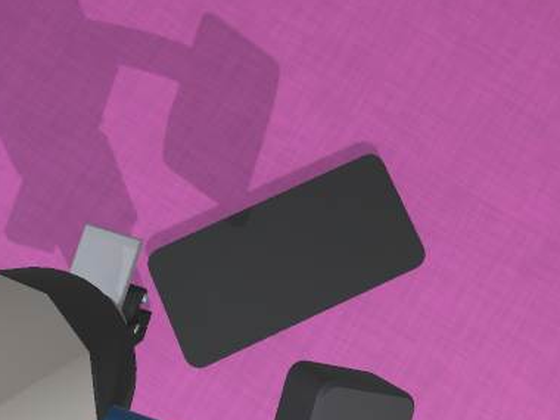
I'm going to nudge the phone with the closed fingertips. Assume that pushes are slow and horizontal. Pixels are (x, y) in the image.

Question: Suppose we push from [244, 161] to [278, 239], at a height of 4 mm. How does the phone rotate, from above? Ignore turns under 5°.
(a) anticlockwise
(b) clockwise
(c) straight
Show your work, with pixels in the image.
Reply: In the image, it goes mostly down.
The center of mass is at [287, 258].
The push's line passes through the center of mass.
Pushing down, through the center of mass, slides it with almost no turn.
Answer: c
